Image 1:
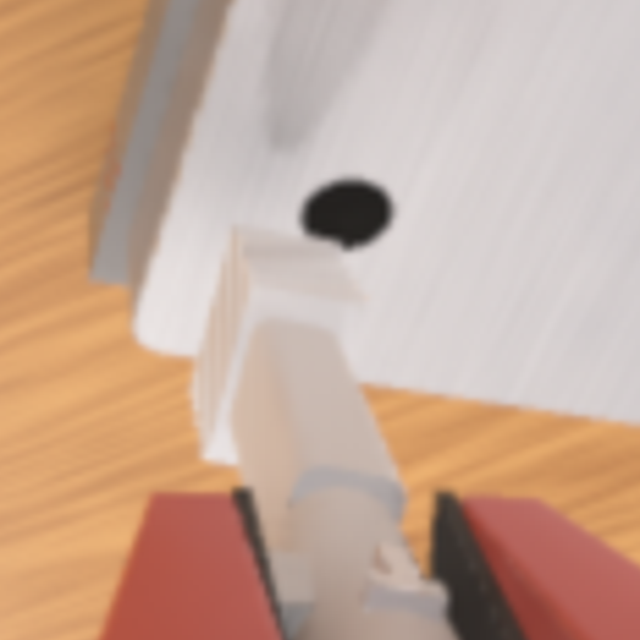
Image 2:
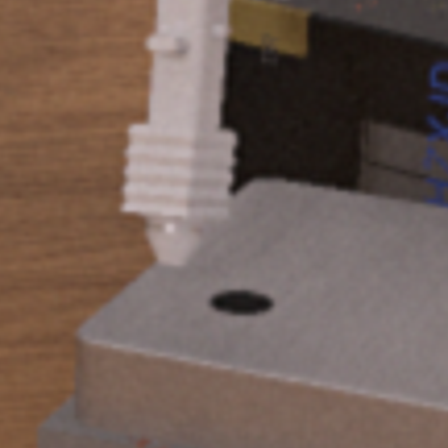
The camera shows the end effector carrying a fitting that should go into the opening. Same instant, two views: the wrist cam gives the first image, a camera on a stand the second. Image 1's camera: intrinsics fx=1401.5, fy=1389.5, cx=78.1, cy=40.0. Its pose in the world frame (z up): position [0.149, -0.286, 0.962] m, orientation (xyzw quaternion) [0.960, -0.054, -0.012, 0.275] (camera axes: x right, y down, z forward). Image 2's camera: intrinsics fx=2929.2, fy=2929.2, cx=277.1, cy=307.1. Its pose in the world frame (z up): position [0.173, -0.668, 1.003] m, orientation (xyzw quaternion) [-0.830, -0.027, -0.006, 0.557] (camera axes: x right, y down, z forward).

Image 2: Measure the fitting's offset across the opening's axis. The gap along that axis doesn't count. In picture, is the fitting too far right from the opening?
No
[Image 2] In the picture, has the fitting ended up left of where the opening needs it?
Yes
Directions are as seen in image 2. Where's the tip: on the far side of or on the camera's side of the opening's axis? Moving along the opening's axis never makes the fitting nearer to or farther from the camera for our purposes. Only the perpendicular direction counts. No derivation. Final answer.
camera's side
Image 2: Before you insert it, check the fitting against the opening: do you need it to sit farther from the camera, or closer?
Farther
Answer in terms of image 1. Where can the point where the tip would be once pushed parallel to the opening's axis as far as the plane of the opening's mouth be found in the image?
(247, 246)
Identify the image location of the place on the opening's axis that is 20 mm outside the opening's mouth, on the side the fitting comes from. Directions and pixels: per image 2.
(247, 137)
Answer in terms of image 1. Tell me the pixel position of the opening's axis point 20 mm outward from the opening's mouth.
(397, 405)
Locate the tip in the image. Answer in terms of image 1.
(254, 290)
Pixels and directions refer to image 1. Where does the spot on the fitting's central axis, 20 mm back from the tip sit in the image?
(295, 417)
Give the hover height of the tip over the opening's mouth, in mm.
5
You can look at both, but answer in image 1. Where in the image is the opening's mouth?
(346, 215)
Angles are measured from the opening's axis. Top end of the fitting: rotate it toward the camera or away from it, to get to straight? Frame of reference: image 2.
Toward
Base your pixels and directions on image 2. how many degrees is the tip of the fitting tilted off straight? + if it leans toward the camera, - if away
+19°
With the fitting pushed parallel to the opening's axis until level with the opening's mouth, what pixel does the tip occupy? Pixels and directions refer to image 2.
(170, 306)
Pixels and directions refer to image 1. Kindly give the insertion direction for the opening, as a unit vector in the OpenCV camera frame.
[-0.01, -0.53, 0.85]
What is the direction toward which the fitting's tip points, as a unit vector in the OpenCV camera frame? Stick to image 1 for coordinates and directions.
[-0.01, -0.22, 0.97]
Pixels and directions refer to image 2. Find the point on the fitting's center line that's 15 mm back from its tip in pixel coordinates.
(182, 131)
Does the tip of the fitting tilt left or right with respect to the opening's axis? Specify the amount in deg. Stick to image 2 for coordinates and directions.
3° left
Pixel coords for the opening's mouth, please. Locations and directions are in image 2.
(241, 302)
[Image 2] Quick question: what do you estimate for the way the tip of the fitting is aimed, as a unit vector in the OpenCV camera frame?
[-0.08, 0.99, 0.06]
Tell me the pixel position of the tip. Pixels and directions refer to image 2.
(172, 264)
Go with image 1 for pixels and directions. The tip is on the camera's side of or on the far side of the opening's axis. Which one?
far side
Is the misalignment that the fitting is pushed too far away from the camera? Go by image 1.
Yes
